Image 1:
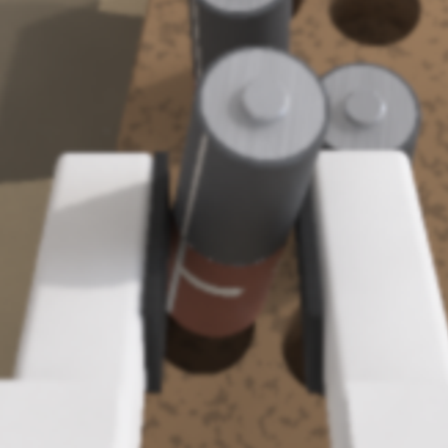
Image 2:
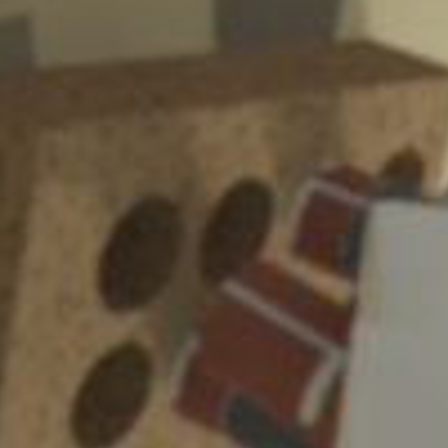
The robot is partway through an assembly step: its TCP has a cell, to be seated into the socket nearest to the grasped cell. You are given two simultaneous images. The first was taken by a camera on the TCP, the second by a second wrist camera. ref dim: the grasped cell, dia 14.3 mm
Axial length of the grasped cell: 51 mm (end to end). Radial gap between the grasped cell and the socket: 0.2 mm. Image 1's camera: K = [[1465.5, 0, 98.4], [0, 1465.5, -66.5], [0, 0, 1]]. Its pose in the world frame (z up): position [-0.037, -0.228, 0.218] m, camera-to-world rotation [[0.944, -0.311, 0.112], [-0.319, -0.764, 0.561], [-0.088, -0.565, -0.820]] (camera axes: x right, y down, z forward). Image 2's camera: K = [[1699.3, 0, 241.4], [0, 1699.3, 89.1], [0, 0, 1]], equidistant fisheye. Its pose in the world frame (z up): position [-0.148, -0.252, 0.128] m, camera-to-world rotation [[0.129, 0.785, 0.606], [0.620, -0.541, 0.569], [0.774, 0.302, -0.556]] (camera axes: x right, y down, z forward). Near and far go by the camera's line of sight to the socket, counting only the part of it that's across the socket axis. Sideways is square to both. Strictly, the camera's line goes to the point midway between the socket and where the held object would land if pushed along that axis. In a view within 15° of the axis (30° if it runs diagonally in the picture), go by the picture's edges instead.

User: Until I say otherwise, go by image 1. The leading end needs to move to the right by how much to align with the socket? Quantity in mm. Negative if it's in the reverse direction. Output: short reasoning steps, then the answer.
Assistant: Leading end at [212, 284], socket at [202, 323]
Gap along the axis ≈ 14.2 mm
Pushed straight in, it lands at [215, 322]
Its miss has a component of 12.8 px to the right
Scale that way ≈ 7.17 px/mm
Offset = 12.8 / 7.17 = 1.8 mm
Answer: -1.8

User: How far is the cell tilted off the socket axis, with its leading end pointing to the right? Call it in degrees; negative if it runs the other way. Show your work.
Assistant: Leading end at [212, 284]
50 mm back along its center line: [263, 103]
If it were straight, that would be at [200, 106]
The difference has a component of 62.5 px to the right
At about 9.67 px/mm, that's 62.5 / 9.67 = 6.5 mm
Its rear end leans asin(6.5 / 50) = 7° that way, so its leading end points to the left
Answer: -7

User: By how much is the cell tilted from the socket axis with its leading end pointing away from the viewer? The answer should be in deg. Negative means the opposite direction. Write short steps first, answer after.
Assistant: If it were straight, the cell would be seen about 21° from end-on
It's seen about 22° from end-on
Its rear end leans 22 - 21 = 1° away from the viewer, so its leading end points toward the viewer
Answer: -1
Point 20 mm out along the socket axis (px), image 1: [197, 269]
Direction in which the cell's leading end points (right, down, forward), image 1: [-0.04, 0.57, 0.82]
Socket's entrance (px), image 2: [140, 254]
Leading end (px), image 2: [235, 314]
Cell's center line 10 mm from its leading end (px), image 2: [306, 358]
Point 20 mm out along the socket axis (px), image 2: [278, 320]
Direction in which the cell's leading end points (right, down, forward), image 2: [-0.76, -0.42, 0.50]
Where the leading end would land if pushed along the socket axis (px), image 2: [140, 268]

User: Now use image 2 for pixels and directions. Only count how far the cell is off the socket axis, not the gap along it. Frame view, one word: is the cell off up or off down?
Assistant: down

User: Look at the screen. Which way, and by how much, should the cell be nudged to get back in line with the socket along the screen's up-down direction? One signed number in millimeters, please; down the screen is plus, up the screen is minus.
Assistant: -1.4 mm

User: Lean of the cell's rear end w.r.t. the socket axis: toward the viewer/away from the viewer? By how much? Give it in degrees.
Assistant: 5 deg away

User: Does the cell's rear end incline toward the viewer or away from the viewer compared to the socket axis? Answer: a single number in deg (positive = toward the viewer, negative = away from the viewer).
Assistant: -5
